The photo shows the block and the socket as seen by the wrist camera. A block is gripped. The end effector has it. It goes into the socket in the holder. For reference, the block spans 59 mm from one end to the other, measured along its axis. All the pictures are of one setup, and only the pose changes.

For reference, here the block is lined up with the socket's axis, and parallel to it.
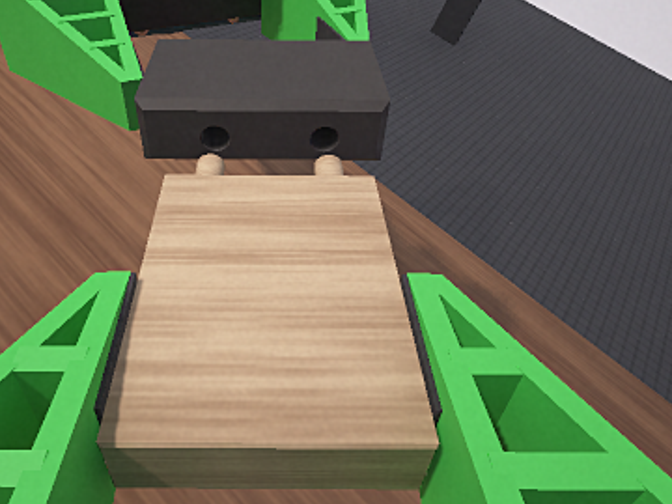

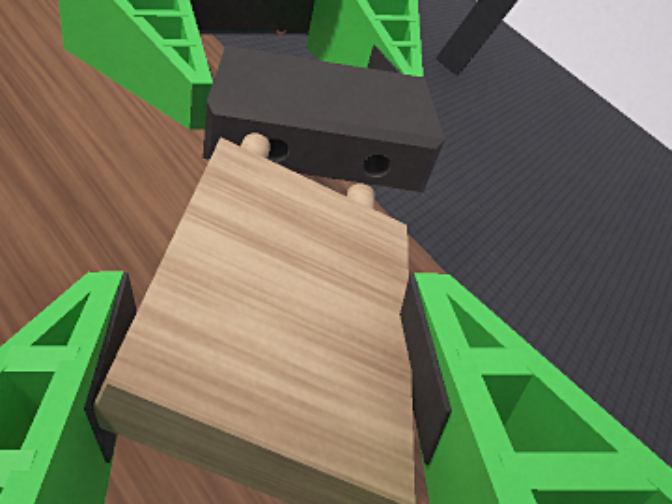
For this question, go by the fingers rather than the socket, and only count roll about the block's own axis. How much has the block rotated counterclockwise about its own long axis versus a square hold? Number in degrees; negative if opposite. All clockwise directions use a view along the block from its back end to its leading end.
-23

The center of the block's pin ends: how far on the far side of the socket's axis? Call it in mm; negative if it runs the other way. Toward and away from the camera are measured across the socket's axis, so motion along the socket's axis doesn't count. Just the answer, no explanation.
-6.7

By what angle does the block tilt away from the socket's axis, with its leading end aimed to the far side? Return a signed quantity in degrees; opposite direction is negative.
+1

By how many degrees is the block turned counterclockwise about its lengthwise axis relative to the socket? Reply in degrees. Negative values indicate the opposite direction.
-16

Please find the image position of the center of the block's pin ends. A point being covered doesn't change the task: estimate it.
(309,168)

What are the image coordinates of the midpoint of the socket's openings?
(325,158)

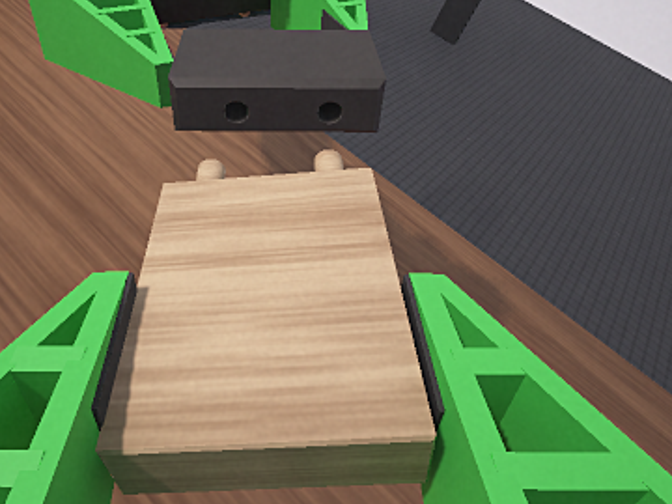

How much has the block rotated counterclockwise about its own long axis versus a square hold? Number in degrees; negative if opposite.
+6

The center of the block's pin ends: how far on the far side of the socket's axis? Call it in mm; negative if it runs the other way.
-5.9

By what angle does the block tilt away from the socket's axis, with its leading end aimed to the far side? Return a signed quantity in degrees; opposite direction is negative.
0

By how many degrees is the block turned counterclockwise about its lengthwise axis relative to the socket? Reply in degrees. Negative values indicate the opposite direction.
+6

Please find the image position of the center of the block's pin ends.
(269,163)

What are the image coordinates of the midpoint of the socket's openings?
(283,112)

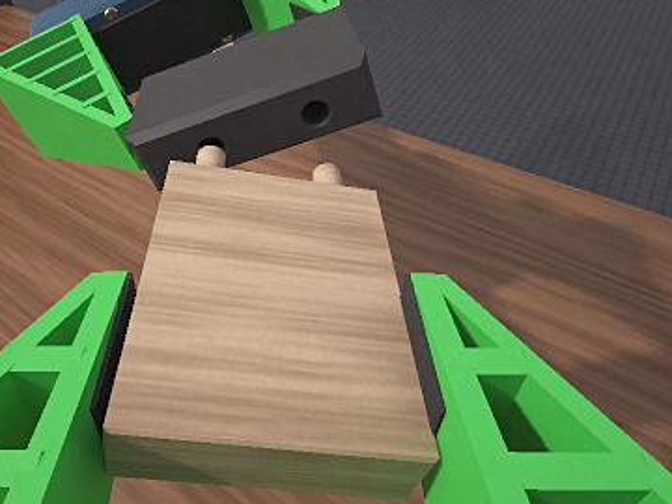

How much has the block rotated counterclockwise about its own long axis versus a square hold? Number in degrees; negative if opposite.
-10

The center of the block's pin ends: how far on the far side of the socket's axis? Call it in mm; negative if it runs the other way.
+2.4

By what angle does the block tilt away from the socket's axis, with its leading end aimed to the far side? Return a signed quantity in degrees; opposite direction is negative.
-2

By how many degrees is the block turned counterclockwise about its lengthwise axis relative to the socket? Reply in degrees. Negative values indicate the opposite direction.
-31

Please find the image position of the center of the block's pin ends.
(269,163)

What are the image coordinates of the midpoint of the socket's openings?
(263,132)

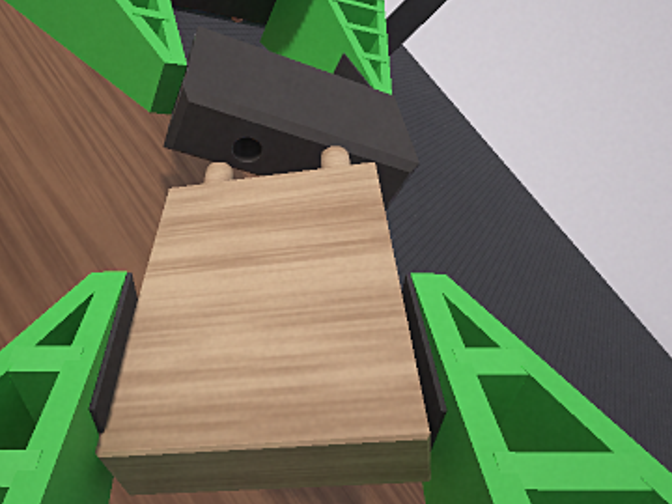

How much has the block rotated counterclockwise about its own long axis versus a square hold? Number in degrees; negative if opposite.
+11

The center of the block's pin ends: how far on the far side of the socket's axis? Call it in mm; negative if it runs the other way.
-4.8

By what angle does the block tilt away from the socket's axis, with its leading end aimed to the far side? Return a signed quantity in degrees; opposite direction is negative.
0

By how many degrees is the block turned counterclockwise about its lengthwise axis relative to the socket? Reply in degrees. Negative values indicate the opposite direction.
+32

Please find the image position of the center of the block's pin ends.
(276,163)

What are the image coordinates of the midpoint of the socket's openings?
(298,166)

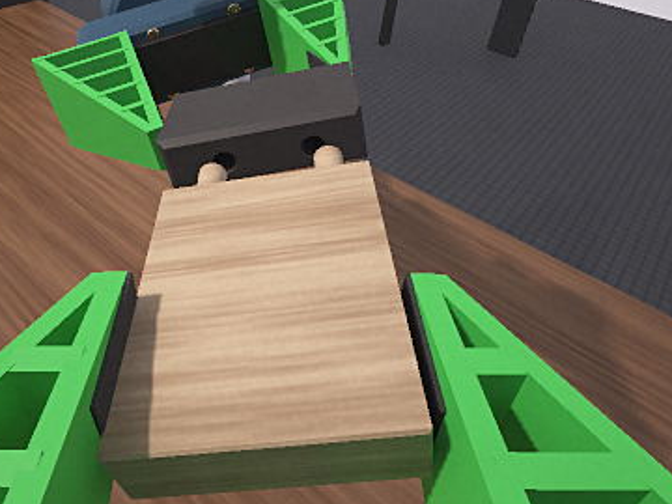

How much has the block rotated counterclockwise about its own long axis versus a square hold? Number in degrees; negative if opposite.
+11

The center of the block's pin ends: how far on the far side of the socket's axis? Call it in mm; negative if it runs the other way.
-14.1

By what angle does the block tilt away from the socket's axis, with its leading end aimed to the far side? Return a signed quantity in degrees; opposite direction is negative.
-6

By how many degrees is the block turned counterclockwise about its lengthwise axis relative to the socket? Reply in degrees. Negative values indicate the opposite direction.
-2

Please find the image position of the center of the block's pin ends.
(269,163)

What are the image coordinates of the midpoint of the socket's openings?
(268,154)

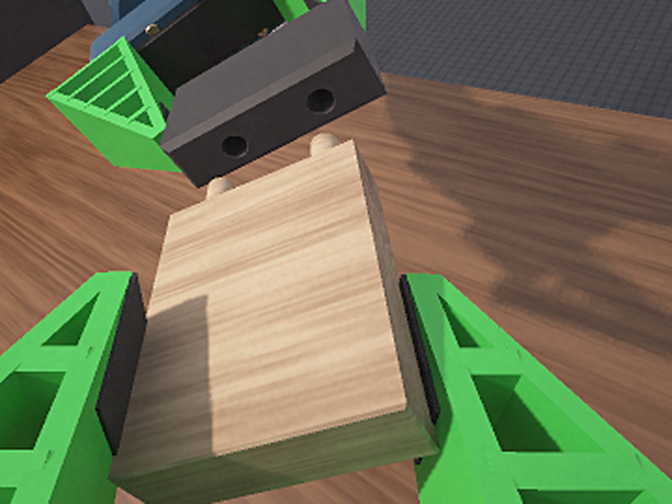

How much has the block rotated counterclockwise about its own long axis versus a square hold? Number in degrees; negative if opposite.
+28

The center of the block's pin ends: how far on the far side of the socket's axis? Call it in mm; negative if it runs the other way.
-1.9

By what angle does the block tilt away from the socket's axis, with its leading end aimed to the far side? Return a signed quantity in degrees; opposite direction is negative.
0

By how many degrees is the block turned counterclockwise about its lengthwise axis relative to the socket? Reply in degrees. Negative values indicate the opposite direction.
-4

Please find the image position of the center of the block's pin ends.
(271,165)

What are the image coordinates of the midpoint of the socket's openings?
(276,125)

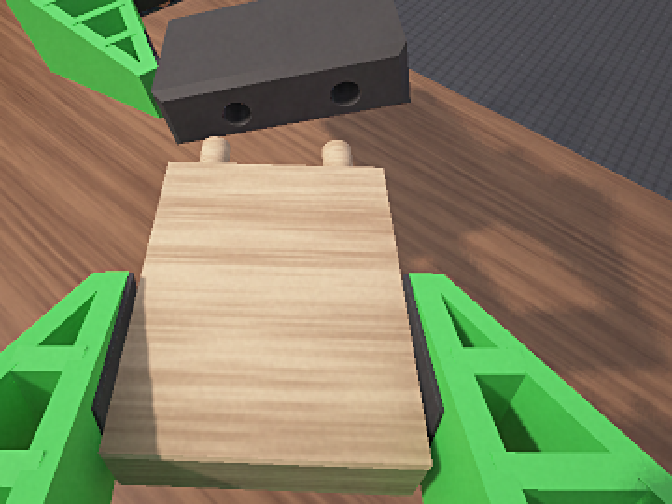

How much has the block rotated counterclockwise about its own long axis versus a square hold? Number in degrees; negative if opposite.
0

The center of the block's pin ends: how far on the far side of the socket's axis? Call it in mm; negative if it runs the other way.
+0.5

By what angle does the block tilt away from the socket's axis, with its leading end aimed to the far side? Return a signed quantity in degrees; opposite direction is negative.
+1

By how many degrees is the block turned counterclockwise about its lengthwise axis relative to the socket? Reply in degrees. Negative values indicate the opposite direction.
-14

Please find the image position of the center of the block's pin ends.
(276,146)

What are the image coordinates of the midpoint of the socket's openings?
(290,104)
